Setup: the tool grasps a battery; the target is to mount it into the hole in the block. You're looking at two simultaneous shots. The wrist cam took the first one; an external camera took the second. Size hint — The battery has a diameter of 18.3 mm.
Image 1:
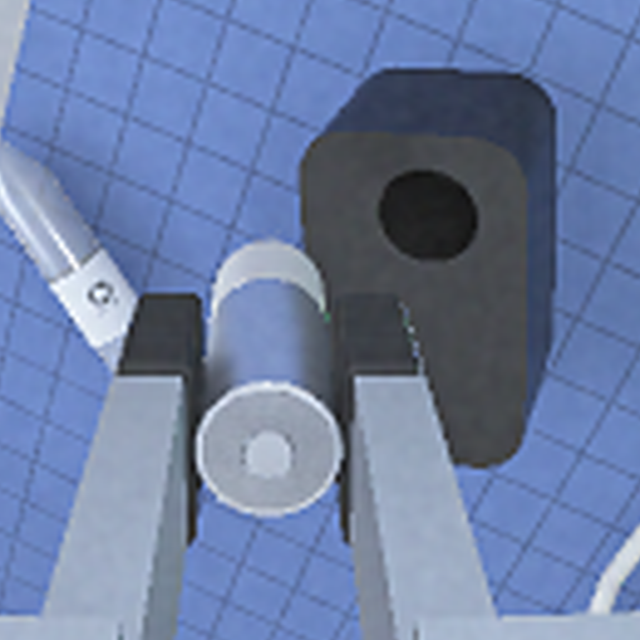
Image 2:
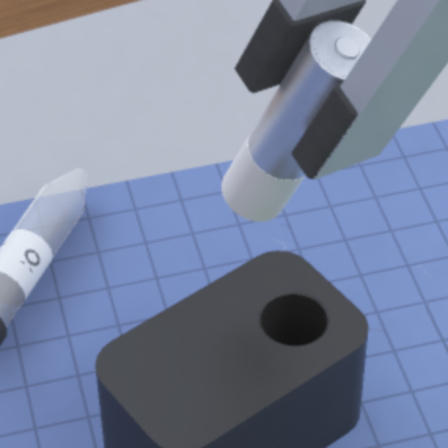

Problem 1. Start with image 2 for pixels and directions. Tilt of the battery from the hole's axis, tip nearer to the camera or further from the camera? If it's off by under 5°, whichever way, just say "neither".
further
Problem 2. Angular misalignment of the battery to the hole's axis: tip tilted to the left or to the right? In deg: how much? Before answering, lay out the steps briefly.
Tip at (252, 193)
50 mm back along its center line: (322, 86)
If it were straight, that would be at (254, 53)
The difference has a component of 68.5 px to the right
At about 4.03 px/mm, that's 68.5 / 4.03 = 17.0 mm
Its tail end leans asin(17.0 / 50) = 20° that way, so its tip points to the left
Final answer: left, 20°
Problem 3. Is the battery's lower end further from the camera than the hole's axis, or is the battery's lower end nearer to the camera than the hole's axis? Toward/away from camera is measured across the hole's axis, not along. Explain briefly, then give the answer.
Image 2: tip at (252, 193), hole at (294, 318)
Image 1: tip at (268, 292), hole at (427, 218)
Let g be the gap along the axis, d the offset away from image 2's camera, and s the offset to the right in image 2
s ≈ -12.3 mm
In image 2 it looks 33.3 mm out along the axis: 0.64 g + 0.77 d + 0.02 s = 33.3
In image 1 it looks -17.1 mm across the axis (right is positive): -0.98 d + 0.21 s = -17.1
Solving: g = 34.6 mm, d = 14.8 mm
Final answer: further
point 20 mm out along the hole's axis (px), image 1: (401, 264)
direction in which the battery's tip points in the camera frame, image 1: [0.00, -0.30, 0.95]
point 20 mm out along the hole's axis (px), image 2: (296, 271)
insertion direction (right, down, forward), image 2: [0.02, 0.71, 0.70]
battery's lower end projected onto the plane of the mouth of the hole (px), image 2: (252, 277)
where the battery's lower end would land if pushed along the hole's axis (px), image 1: (328, 211)
